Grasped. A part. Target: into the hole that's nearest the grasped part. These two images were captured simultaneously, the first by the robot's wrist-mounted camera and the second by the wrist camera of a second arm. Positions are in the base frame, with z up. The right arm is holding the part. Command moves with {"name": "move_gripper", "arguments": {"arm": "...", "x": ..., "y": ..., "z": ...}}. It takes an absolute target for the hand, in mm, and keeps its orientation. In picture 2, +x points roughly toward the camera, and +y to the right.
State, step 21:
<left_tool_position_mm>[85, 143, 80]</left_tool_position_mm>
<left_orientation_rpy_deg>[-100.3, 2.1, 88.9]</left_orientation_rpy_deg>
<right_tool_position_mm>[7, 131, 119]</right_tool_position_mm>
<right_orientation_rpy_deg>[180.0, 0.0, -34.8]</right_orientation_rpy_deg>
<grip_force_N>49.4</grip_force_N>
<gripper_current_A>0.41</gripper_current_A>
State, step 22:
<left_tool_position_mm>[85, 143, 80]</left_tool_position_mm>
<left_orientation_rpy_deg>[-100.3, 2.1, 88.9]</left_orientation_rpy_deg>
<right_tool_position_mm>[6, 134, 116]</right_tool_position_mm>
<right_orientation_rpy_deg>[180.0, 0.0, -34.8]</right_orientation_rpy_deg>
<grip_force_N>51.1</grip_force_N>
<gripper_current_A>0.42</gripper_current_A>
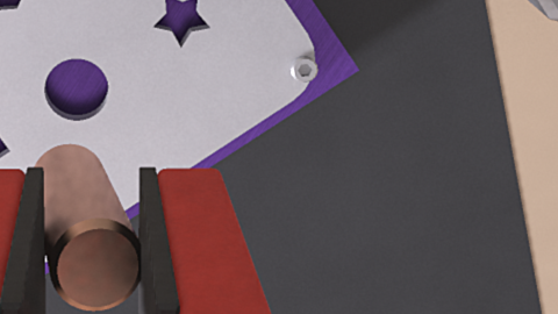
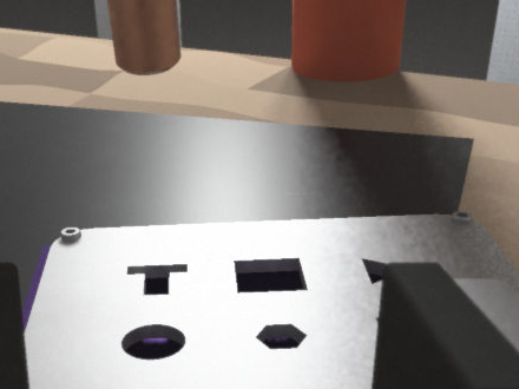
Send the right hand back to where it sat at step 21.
{"name": "move_gripper", "arguments": {"arm": "right", "x": 7, "y": 131, "z": 119}}
